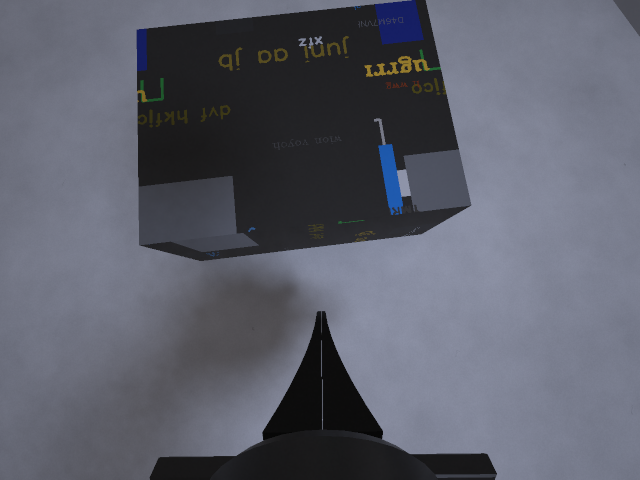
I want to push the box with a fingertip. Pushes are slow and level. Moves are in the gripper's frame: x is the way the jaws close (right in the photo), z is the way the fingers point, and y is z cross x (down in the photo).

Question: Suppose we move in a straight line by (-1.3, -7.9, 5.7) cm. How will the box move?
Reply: It slides along with almost no turn.
